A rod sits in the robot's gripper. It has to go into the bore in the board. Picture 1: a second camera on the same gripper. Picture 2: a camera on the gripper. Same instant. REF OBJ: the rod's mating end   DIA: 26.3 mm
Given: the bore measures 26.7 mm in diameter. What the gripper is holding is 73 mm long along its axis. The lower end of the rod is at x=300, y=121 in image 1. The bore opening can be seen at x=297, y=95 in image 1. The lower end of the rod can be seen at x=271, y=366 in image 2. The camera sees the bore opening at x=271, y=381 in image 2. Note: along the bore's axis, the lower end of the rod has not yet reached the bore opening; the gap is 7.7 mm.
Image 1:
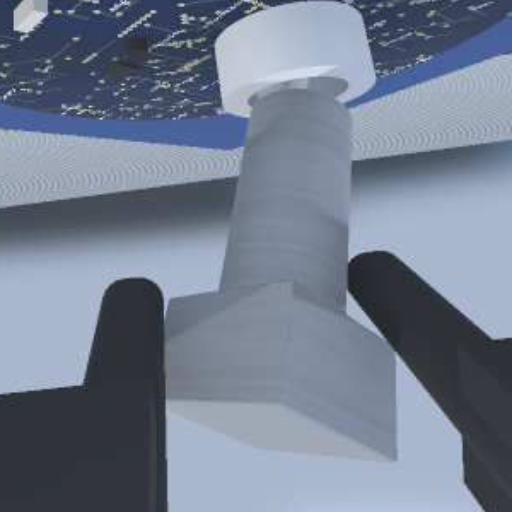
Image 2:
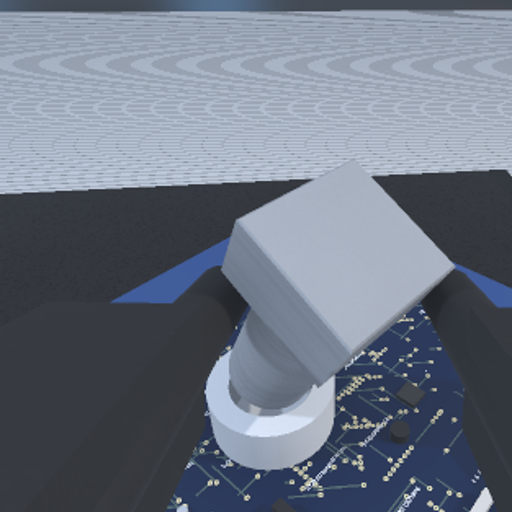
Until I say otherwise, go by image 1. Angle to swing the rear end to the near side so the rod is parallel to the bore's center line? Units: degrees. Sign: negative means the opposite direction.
-25.1

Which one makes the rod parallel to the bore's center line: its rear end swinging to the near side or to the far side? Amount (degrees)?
far side, 25.1°

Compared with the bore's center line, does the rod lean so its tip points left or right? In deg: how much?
right, 12.4°
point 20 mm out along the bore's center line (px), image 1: x=310, y=167
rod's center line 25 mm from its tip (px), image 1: x=291, y=204
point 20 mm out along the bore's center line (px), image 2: x=267, y=336
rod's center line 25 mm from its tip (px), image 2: x=292, y=336
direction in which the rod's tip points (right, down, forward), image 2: [-0.34, 0.51, 0.79]
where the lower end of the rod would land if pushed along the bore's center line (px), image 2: x=273, y=383
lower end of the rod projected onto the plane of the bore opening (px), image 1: x=295, y=94
